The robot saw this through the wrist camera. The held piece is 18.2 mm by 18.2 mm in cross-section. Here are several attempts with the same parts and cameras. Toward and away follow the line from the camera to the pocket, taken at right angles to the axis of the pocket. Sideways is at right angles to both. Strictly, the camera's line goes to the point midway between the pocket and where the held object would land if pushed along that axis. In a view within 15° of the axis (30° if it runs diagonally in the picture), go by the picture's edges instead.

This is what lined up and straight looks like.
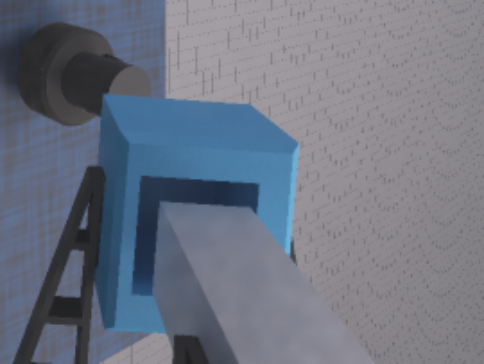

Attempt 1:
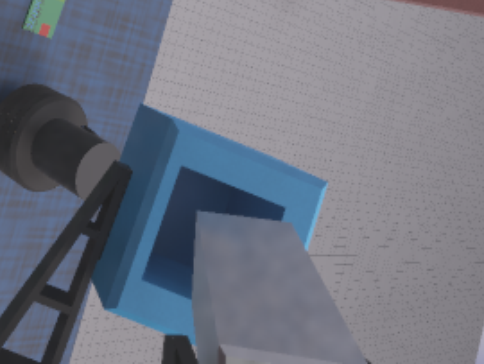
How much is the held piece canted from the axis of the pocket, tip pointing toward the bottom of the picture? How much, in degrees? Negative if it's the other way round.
-4
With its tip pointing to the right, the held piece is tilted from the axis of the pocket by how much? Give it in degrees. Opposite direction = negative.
15
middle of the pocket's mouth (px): [214, 243]

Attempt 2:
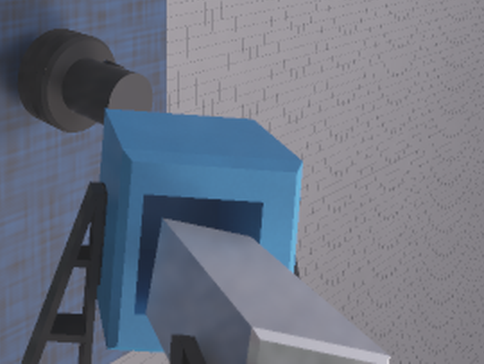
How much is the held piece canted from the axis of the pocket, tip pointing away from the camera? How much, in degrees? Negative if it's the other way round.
7
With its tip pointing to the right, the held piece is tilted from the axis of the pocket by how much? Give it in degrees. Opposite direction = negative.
-5
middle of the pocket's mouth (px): [198, 258]

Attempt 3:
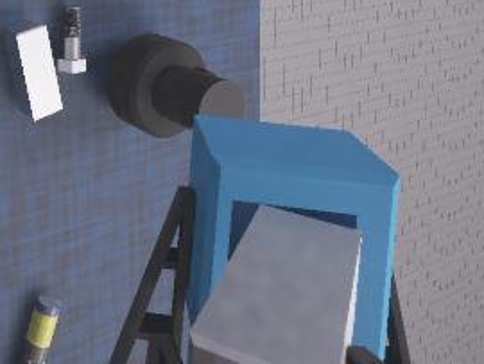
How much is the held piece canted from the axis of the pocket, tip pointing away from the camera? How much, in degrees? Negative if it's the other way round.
12
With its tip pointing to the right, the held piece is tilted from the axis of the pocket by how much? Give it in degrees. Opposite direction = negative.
20
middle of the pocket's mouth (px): [289, 267]

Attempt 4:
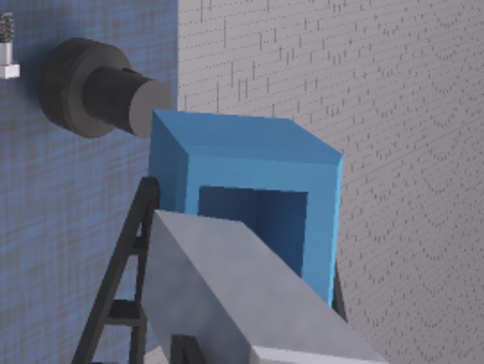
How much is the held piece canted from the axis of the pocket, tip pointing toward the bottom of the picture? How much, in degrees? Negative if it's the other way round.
4
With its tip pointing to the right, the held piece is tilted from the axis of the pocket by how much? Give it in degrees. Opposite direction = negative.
-2
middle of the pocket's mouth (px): [249, 243]

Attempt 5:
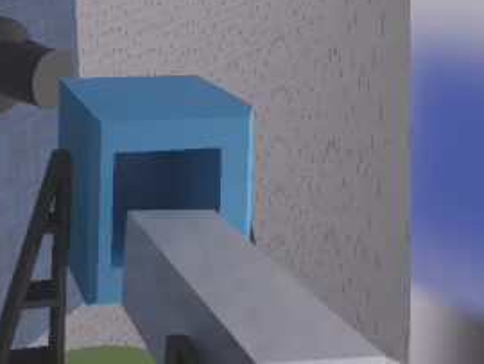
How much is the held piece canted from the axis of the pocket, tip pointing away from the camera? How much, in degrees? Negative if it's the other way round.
2
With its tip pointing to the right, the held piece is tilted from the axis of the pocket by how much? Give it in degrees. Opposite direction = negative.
-2
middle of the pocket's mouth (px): [167, 207]

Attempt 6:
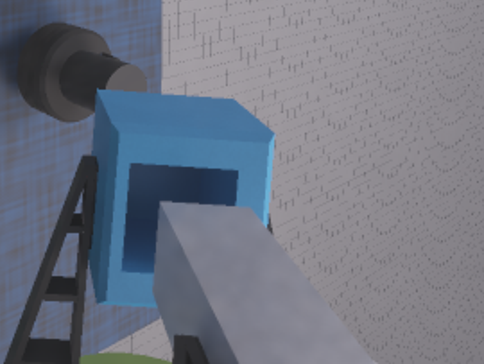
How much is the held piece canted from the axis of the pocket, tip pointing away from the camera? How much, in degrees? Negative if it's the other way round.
0
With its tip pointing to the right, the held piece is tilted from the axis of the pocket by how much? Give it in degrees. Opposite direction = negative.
0
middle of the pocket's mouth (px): [180, 220]

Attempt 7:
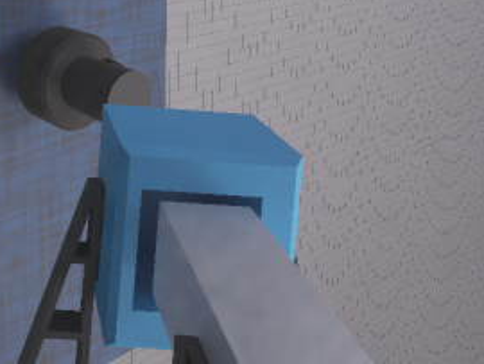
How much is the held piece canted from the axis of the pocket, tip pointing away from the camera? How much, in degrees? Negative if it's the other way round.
0
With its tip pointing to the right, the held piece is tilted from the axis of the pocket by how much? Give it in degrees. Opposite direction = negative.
0
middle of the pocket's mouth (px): [197, 253]
